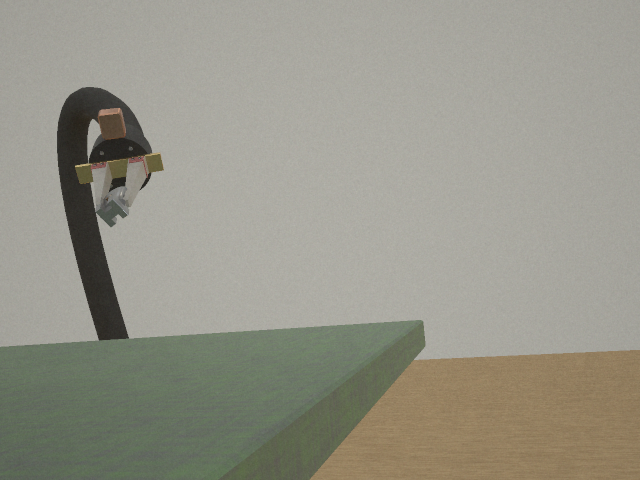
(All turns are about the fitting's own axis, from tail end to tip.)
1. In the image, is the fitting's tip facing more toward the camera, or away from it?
Toward
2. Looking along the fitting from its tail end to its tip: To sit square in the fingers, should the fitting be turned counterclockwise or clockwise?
Counterclockwise
